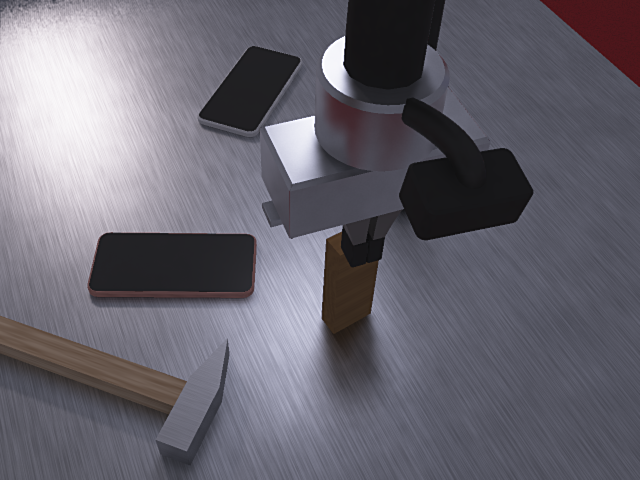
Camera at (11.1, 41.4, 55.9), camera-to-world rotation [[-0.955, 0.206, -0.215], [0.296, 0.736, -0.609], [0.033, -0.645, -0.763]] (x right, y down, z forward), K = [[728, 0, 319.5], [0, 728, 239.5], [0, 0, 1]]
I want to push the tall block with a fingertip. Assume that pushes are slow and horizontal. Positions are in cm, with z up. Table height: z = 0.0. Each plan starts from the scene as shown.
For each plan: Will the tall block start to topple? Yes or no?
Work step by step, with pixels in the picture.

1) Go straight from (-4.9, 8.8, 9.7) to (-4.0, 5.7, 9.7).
Center of mass: (350, 278)
Path: (371, 270) to (348, 244)
The push is 9.7 cm up, and the edge of the base is 1.0 cm past the center of mass.
Tipping takes table friction over about 0.1, and most tables have more.
Answer: Yes

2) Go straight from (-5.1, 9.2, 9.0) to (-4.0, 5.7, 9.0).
Center of mass: (350, 278)
Path: (374, 279) to (347, 249)
The push is 9.0 cm up, and the edge of the base is 1.0 cm past the center of mass.
Tipping takes table friction over about 0.1, and most tables have more.
Answer: Yes
